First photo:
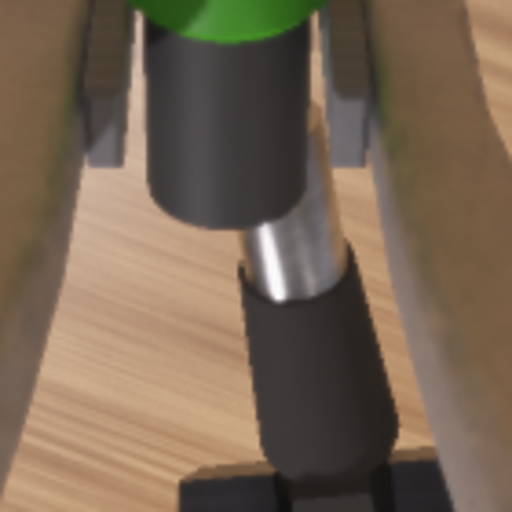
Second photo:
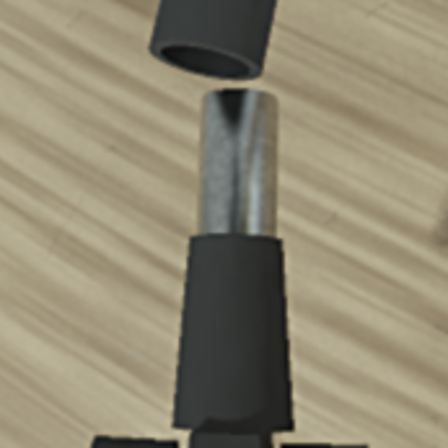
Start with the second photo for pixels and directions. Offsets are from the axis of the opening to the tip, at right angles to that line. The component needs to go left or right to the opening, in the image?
Left

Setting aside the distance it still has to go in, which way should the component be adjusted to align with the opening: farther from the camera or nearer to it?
Nearer

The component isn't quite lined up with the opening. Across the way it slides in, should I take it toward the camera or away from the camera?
toward

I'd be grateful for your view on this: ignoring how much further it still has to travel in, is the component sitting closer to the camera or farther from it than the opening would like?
farther

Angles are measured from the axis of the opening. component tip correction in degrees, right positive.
10

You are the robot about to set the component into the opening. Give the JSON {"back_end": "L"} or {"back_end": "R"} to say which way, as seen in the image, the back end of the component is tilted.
{"back_end": "R"}

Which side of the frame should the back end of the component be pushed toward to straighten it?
Left
